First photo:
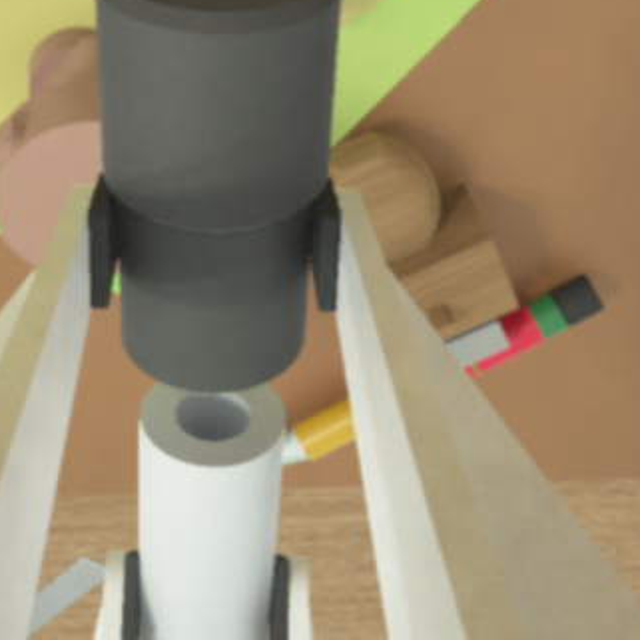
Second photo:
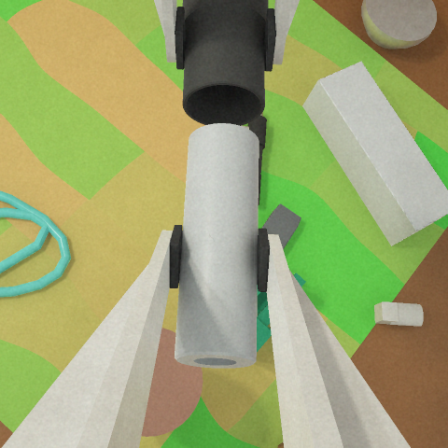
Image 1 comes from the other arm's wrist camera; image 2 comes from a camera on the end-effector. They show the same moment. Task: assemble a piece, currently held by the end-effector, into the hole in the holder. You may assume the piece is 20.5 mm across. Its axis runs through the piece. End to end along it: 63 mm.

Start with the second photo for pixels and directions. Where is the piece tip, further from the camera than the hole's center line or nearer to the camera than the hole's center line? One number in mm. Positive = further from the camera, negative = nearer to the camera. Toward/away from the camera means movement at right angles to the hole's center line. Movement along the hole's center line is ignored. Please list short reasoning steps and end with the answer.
The second photo: tip at (223, 142), hole at (223, 106)
The first photo: tip at (213, 414), hole at (213, 331)
Let g be the gap along the axis, d the offset away from the second photo's camera, and s the offset to the right in the second photo
s ≈ 0.2 mm
In the second photo it looks 10.2 mm out along the axis: 0.84 g + 0.54 d = 10.2
In the first photo it looks 11.5 mm out along the axis: 0.76 g - 0.65 d + 0.01 s = 11.5
Solving: g = 13.4 mm, d = -2.0 mm
Final answer: -2.0
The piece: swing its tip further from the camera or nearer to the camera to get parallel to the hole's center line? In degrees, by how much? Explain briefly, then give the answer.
Tip at (223, 142)
50 mm back along its center line: (217, 310)
If it were straight, that would be at (220, 312)
The difference has a component of 1.0 px nearer to the camera
At about 0.89 px/mm, that's 1.0 / 0.89 = 1.1 mm
Its rear end leans asin(1.1 / 50) = 1° that way, so its tip points further from the camera
Final answer: nearer, 1°
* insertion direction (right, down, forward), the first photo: [0.02, -0.84, -0.54]
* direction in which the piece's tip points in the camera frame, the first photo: [0.04, -0.85, -0.53]
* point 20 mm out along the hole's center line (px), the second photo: (222, 165)
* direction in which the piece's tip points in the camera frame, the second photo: [0.04, -0.92, 0.39]
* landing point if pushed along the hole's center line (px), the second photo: (224, 103)
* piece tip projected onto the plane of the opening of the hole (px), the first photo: (214, 341)
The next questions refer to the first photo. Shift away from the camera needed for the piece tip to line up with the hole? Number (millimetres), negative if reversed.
+2.0
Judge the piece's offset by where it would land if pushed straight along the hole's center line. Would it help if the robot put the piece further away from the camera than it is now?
Yes
